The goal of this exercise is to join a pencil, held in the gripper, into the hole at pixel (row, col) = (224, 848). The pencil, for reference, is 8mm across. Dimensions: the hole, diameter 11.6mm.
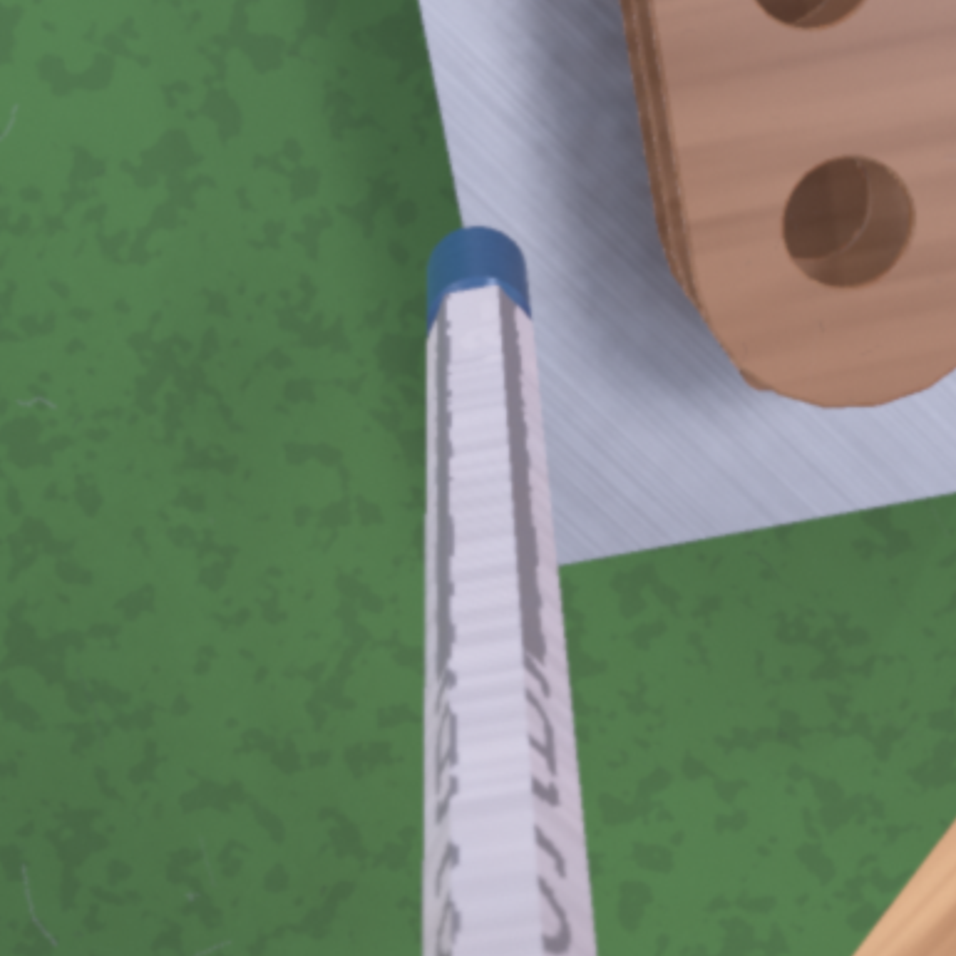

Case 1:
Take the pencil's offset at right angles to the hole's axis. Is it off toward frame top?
No
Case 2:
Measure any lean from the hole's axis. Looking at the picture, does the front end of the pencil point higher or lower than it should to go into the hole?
higher
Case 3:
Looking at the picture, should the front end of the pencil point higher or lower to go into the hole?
lower
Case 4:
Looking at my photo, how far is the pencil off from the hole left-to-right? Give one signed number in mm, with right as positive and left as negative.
-33 mm
